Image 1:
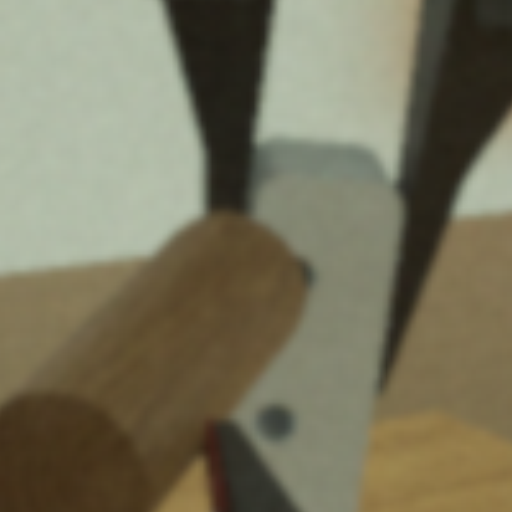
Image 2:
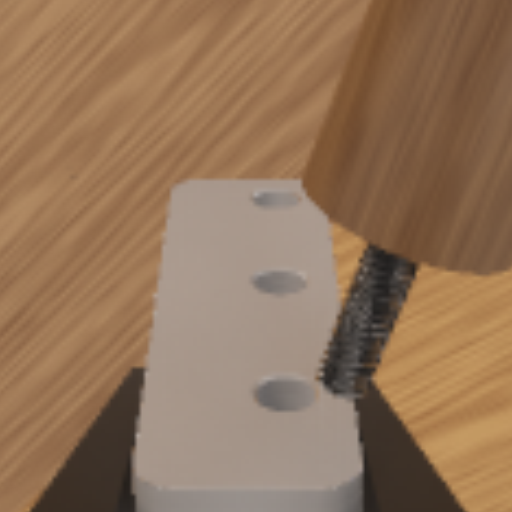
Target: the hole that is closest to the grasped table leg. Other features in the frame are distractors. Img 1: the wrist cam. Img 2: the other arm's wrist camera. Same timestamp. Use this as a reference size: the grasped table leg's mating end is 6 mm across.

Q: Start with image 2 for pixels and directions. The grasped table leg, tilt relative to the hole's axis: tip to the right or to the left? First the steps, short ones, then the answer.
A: Tip at [340, 384]
30 mm back along its center line: [444, 129]
If it were straight, that would be at [349, 118]
The difference has a component of 96.0 px to the right
At about 10.46 px/mm, that's 96.0 / 10.46 = 9.2 mm
Its rear end leans asin(9.2 / 30) = 18° that way, so its tip points to the left
=> Left
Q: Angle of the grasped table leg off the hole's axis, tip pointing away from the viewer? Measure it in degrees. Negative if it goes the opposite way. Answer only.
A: -3
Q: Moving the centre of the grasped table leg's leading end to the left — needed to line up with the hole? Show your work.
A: Tip at [340, 384], hole at [285, 391]
Gap along the axis ≈ 5.2 mm
Pushed straight in, it lands at [338, 426]
Its miss has a component of 53.9 px to the right
Scale that way ≈ 9.14 px/mm
Offset = 53.9 / 9.14 = 5.9 mm
=> Yes
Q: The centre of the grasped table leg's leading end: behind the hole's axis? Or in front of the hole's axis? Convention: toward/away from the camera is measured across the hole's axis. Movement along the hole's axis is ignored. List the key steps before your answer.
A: Image 2: tip at [340, 384], hole at [285, 391]
Image 1: tip at [266, 246], hole at [293, 277]
Let g be the gap along the axis, d the offset away from image 2's camera, and s the offset to the right in image 2
s ≈ 5.9 mm
In image 2 it looks 0.9 mm out along the axis: 0.84 g + 0.55 d - 0.01 s = 0.9
In image 1 it looks -5.7 mm out along the axis: 0.34 g + 0.87 d - 0.35 s = -5.7
Solving: g = 5.2 mm, d = -6.2 mm
=> In front
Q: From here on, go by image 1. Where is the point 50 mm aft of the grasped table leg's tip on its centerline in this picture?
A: [163, 363]
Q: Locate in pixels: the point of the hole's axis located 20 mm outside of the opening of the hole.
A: [302, 323]
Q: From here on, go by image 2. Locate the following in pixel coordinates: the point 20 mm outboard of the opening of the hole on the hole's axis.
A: [288, 231]
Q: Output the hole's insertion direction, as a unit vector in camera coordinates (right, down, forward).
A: [0.00, 0.92, 0.40]
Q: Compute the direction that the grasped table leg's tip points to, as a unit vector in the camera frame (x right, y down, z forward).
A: [-0.31, 0.88, 0.36]
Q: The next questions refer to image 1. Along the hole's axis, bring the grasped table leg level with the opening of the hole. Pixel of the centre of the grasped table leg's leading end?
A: [264, 236]
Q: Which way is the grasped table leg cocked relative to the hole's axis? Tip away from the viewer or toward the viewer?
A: Away
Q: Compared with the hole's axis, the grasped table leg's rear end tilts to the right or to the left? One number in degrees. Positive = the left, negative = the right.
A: +18
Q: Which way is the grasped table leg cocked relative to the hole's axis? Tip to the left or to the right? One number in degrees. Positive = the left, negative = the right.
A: -18
